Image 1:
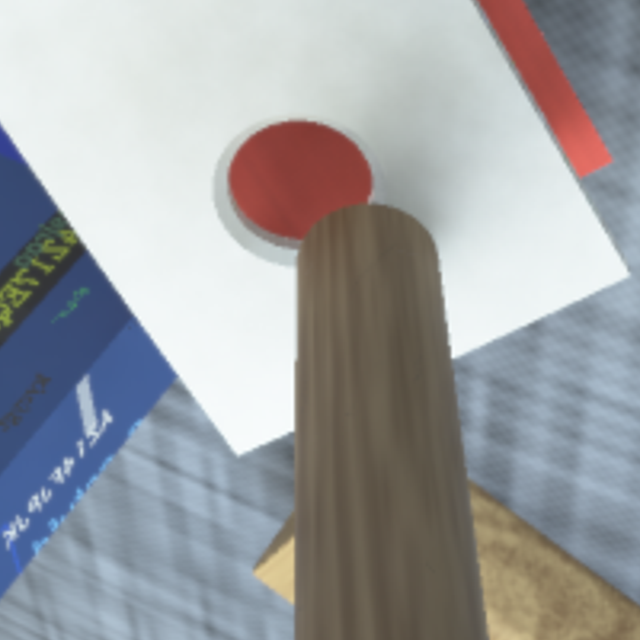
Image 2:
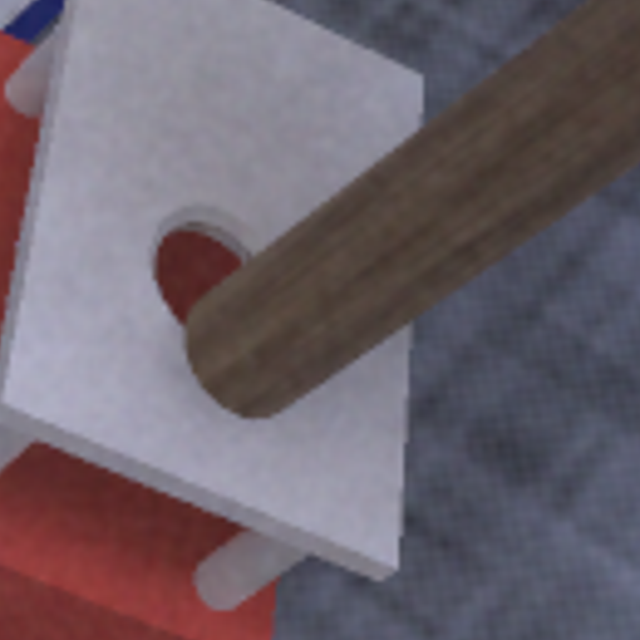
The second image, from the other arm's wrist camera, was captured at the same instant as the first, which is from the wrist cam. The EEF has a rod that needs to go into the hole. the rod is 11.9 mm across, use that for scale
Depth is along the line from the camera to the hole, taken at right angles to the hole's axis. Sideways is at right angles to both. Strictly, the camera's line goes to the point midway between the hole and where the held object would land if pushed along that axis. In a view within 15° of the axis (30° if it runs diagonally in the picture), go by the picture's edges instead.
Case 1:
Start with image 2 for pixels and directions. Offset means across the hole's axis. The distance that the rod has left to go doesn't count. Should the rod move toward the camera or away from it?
away

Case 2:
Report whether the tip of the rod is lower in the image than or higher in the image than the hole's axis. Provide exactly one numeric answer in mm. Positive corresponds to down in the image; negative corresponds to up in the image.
6.2

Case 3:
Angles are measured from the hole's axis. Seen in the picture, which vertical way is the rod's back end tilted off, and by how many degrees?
Down, 2°

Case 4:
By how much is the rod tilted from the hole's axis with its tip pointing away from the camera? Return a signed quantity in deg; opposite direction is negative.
0
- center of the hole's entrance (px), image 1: (299, 192)
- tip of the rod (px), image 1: (367, 265)
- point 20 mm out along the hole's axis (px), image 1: (286, 321)
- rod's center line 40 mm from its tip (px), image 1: (387, 578)
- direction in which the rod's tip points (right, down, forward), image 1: [-0.07, -0.35, 0.93]
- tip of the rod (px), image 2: (241, 353)
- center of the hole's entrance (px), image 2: (220, 278)
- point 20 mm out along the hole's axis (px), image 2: (343, 170)
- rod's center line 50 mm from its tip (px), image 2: (613, 81)
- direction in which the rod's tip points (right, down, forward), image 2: [-0.54, 0.56, 0.62]
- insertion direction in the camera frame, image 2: [-0.51, 0.59, 0.62]
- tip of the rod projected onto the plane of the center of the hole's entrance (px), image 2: (230, 362)
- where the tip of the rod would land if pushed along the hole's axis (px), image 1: (367, 255)
